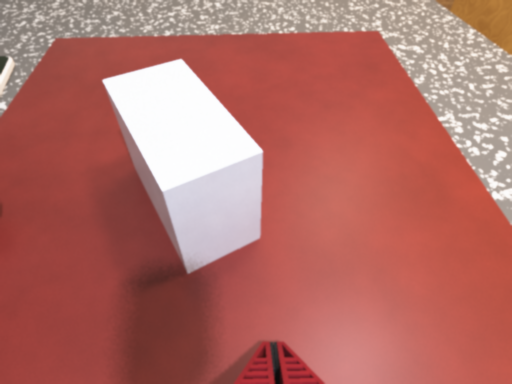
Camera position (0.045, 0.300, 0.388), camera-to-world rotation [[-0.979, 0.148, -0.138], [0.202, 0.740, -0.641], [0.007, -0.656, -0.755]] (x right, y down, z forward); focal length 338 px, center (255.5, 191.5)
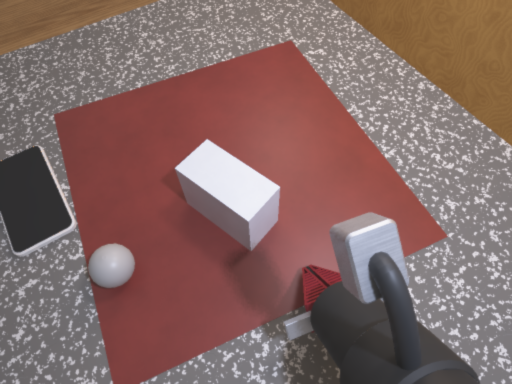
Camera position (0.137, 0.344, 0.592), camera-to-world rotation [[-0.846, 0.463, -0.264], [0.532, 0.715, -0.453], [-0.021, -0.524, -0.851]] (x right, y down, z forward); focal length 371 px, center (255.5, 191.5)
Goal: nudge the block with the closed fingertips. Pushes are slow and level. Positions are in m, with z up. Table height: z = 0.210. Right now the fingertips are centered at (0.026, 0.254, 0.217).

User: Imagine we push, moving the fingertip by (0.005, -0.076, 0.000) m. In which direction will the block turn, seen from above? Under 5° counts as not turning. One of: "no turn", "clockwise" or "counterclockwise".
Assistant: counterclockwise

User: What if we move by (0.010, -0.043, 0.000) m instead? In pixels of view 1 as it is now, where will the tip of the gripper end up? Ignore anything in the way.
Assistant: (237, 273)

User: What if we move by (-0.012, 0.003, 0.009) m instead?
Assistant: (300, 345)
